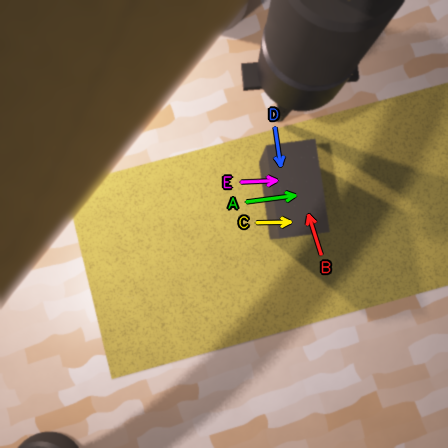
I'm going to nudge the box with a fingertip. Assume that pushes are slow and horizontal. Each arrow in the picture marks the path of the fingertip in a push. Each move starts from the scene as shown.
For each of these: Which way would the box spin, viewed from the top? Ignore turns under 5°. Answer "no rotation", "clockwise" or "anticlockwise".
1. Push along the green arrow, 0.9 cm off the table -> no rotation
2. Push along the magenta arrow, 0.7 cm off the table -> clockwise
